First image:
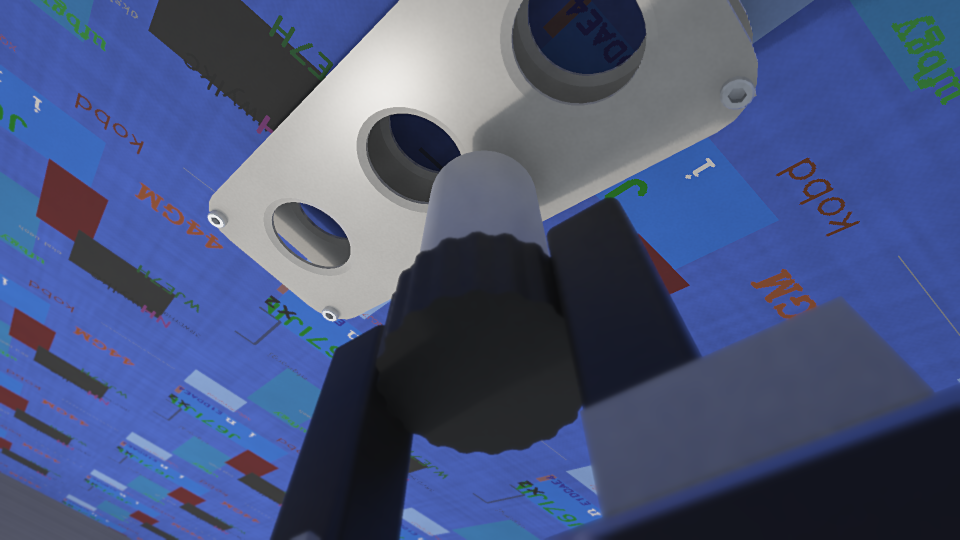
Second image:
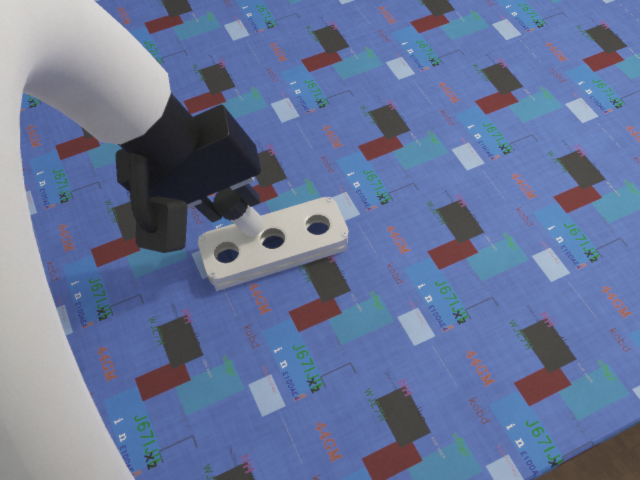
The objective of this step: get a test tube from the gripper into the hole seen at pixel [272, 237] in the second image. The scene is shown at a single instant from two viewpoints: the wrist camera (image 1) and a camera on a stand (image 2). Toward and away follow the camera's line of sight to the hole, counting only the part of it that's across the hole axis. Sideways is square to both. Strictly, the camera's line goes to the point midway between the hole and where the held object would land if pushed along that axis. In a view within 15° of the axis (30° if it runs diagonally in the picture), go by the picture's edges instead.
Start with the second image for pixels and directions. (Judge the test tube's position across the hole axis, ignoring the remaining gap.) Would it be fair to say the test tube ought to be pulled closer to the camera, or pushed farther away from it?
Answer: pulled

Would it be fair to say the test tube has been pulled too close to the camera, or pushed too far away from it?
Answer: pushed

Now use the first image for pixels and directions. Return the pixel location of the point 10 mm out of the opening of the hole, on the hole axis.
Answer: (396, 187)

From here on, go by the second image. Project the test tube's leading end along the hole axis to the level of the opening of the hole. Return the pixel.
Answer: (255, 230)

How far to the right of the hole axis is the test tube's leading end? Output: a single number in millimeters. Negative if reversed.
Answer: -16

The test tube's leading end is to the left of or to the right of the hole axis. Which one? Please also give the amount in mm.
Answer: 16 mm left

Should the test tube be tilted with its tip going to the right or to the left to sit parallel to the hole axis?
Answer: Left

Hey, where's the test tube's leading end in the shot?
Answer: (254, 226)

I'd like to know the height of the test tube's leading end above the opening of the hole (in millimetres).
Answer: 8

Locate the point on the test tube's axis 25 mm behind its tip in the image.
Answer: (242, 215)

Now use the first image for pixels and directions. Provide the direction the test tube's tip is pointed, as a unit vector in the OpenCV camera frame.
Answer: [0.00, -0.53, 0.85]

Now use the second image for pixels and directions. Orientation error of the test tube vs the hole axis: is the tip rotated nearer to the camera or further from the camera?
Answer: Further

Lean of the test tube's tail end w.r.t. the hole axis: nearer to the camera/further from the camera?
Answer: Nearer

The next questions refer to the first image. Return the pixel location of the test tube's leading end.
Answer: (483, 199)

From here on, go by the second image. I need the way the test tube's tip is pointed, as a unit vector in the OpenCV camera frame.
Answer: [0.35, 0.42, 0.84]

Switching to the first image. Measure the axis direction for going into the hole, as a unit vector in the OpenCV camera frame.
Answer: [0.28, -0.67, 0.69]

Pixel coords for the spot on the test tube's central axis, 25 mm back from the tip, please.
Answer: (484, 257)

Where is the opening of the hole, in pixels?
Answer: (412, 163)

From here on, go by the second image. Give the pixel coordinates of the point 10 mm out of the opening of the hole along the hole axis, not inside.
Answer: (271, 232)

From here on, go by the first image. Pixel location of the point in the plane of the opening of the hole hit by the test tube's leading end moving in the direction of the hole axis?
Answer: (492, 179)

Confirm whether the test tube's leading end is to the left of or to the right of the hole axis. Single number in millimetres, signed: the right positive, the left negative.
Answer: 18
